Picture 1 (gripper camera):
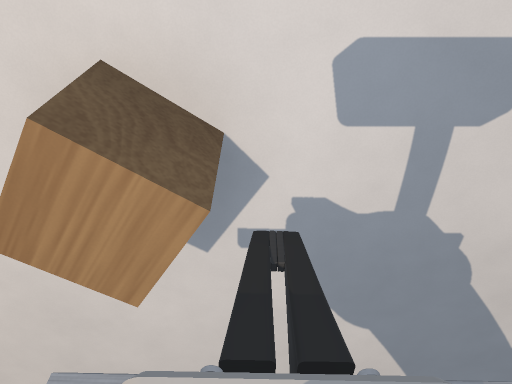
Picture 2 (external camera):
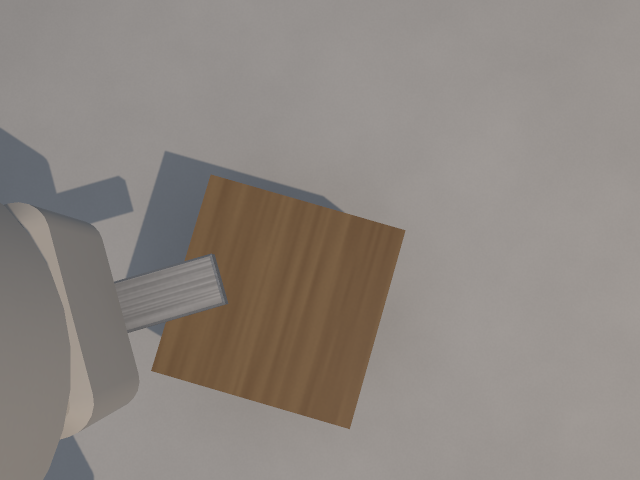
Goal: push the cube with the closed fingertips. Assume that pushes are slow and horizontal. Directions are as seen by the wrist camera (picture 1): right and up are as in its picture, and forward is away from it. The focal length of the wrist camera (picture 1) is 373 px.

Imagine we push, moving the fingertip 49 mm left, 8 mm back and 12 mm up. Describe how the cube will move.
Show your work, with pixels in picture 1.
The push goes from (275, 234) to (138, 203).
In picture 1, it goes mostly left.
The center of mass is at (118, 182). Projected to the push's height, it's at (100, 214).
The push's line passes above the center of mass.
Pushing left, above the center of mass, turns it counterclockwise.
Answer: It slides, and turns counterclockwise by about 15° (seen from above).
